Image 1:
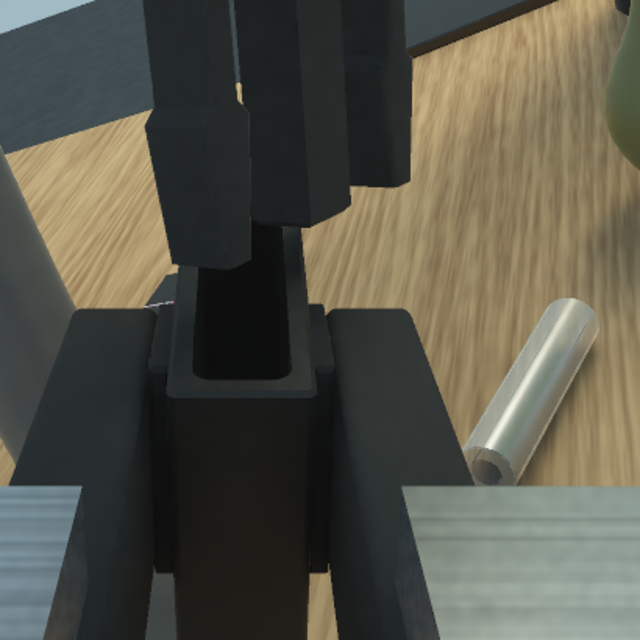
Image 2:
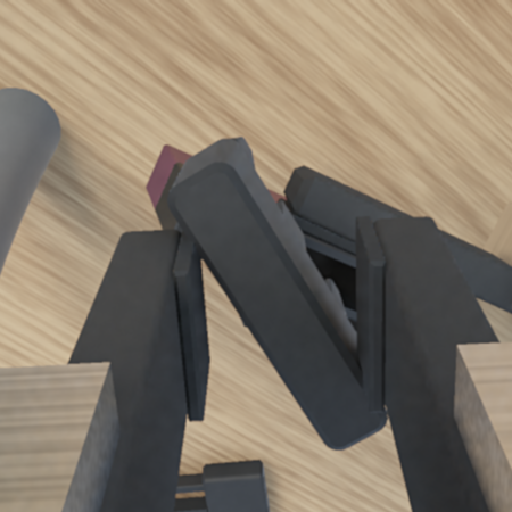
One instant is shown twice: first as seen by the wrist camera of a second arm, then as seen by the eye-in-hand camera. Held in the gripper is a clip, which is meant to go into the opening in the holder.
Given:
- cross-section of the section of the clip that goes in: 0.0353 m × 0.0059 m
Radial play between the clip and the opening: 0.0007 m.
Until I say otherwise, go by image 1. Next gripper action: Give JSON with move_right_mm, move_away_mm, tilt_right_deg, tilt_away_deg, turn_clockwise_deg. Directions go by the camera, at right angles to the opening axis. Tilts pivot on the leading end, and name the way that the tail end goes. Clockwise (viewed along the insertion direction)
{"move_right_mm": -5.2, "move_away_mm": -5.1, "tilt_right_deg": 5, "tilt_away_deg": -11, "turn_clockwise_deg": -33}
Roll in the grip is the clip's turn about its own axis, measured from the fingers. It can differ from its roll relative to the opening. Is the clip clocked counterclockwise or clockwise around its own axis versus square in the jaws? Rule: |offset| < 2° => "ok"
Counterclockwise
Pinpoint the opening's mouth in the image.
(241, 267)
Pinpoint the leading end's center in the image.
(302, 217)
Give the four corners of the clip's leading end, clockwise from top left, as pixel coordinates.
(168, 264), (358, 177), (412, 180), (230, 270)
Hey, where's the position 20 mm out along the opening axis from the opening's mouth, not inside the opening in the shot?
(241, 30)
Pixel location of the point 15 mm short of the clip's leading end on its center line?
(290, 40)
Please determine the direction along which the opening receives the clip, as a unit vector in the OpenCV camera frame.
[0.00, 0.84, 0.55]
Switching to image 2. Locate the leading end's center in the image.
(277, 225)
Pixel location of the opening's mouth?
(286, 261)
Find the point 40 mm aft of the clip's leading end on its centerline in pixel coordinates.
(281, 303)
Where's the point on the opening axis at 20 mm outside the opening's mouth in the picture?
(316, 297)
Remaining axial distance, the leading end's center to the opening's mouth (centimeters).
0.2 cm
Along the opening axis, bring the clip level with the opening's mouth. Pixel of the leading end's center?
(274, 222)
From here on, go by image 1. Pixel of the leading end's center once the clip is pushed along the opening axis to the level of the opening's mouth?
(302, 242)
